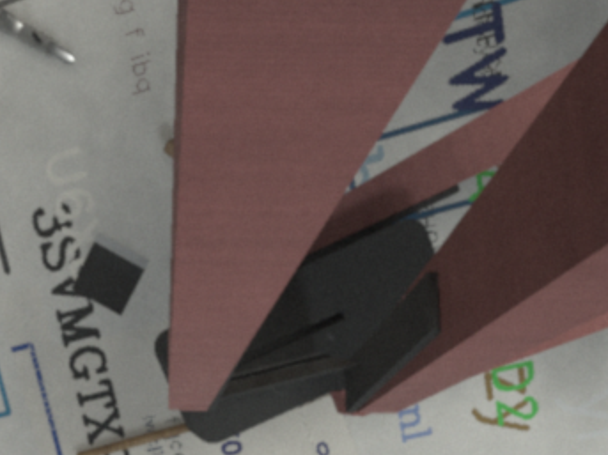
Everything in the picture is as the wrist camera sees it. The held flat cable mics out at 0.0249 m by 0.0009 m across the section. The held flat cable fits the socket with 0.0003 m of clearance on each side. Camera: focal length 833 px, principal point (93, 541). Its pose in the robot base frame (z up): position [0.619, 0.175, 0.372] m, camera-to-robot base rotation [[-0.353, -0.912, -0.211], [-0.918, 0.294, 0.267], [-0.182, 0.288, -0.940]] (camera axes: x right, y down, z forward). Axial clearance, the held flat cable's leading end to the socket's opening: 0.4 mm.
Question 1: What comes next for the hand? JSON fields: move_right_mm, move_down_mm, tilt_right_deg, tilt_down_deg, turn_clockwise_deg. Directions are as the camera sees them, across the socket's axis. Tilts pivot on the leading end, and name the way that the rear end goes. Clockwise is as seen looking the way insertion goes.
{"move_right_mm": 5.1, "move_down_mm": -5.4, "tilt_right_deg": 1, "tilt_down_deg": -3, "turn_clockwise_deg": -10}
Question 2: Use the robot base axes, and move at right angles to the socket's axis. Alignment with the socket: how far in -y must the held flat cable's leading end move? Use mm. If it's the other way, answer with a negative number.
+6.6
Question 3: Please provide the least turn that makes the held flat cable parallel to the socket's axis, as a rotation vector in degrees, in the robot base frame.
[2, 3, 1]
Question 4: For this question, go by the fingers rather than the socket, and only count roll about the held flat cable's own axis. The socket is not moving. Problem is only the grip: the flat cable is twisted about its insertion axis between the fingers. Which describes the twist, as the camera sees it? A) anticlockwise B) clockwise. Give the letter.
A
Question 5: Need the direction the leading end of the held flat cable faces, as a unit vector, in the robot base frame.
[0.05, 0.18, -0.98]
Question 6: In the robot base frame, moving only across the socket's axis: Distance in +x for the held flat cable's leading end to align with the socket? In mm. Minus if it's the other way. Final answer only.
+3.3
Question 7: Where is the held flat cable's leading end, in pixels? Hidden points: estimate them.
(255, 370)
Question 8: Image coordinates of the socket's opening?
(282, 342)
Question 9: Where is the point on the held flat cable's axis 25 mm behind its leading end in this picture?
(283, 382)
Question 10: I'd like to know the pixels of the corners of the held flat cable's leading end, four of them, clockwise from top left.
(194, 384), (316, 353), (317, 357), (195, 388)
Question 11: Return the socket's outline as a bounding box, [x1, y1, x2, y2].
[220, 310, 344, 373]
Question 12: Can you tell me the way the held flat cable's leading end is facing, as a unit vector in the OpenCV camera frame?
[0.00, -0.27, 0.96]
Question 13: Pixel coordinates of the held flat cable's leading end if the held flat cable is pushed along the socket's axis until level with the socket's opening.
(255, 370)
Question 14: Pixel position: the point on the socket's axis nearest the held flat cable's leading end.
(282, 342)
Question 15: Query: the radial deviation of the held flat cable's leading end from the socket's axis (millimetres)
7.5 mm
